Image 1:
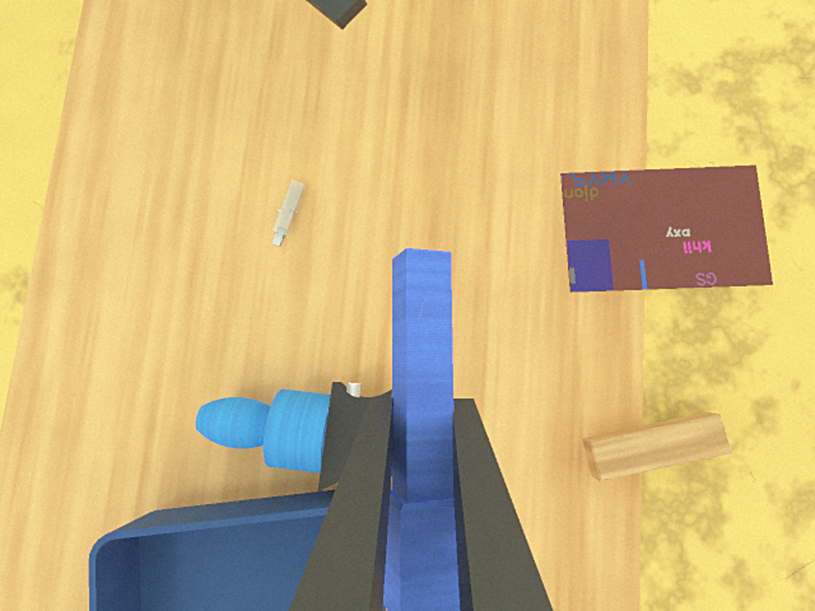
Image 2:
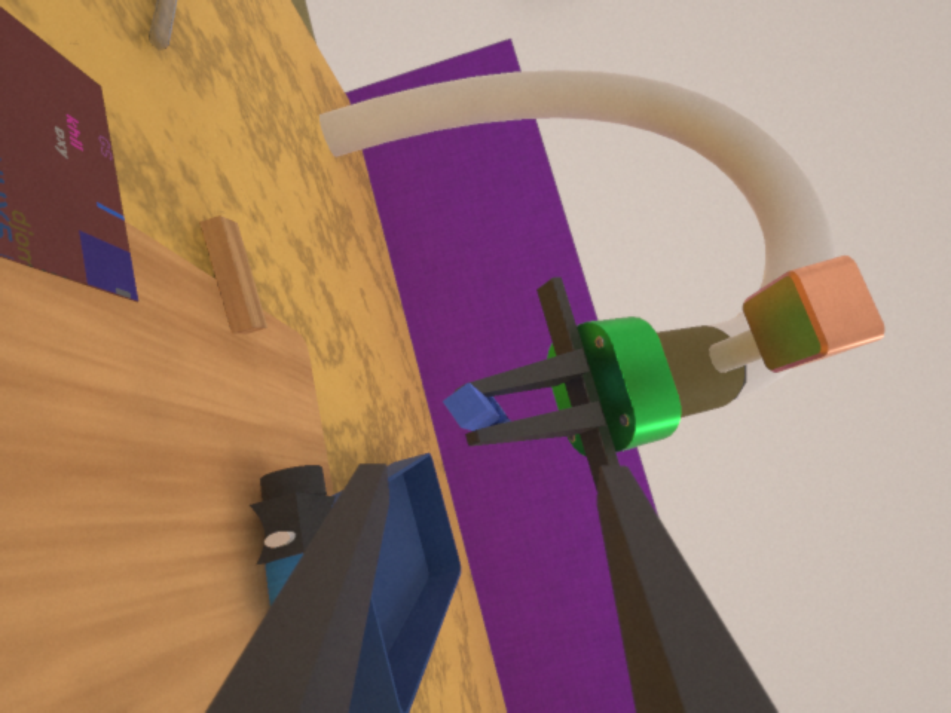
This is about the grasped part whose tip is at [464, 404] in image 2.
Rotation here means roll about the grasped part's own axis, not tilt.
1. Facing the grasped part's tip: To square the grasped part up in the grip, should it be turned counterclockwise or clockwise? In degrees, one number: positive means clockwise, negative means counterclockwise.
20

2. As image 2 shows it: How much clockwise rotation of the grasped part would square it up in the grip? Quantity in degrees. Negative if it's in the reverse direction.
20

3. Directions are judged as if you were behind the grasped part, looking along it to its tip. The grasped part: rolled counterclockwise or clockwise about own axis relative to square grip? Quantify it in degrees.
clockwise, 20°

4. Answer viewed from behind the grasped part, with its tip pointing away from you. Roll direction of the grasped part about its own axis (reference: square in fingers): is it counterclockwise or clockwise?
clockwise
